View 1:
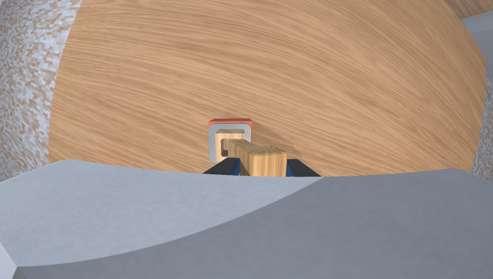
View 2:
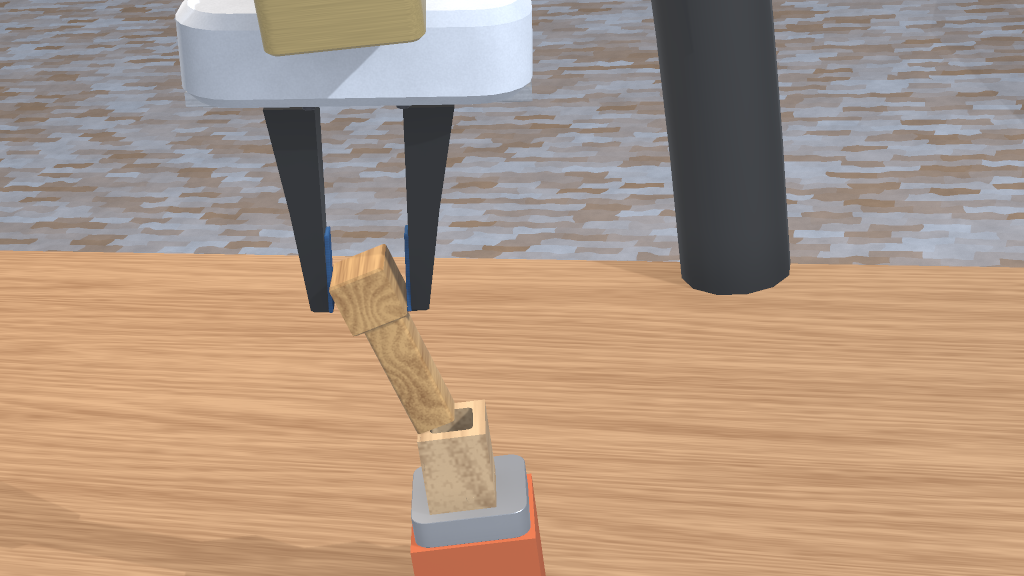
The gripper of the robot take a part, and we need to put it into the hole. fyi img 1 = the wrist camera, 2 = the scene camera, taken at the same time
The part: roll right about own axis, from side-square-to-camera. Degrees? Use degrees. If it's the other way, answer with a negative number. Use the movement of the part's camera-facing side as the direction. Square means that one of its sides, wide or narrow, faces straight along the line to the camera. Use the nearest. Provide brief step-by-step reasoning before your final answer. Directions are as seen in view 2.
Across its leading end, its midline runs from (417,424) to (454,410)
Square to the camera, that would run from (418,427) to (453,408)
So it's rolled about 15° left
=> -15
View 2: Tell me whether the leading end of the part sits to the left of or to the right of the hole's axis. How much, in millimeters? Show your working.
Leading end at (436,417), hole at (451,420)
Gap along the axis ≈ 2.5 mm
Pushed straight in, it lands at (436,422)
Its miss has a component of 14.7 px left
Scale that way ≈ 2.43 px/mm
Offset = 14.7 / 2.43 = 6.0 mm
=> 6.0 mm left
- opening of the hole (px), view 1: (230,147)
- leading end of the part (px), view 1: (236,147)
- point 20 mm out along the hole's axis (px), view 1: (228,152)
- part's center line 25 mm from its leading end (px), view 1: (244,153)
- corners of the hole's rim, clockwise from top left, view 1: (220,138), (239,138), (239,156), (221,156)
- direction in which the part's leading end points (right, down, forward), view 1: [-0.30, -0.15, 0.94]
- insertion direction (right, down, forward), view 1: [-0.02, -0.16, 0.99]
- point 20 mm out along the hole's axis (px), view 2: (444,378)
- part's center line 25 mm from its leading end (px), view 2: (410,369)
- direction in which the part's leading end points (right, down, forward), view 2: [0.39, 0.82, 0.42]
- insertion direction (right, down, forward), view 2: [0.13, 0.89, 0.44]
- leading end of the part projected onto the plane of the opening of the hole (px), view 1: (236,147)
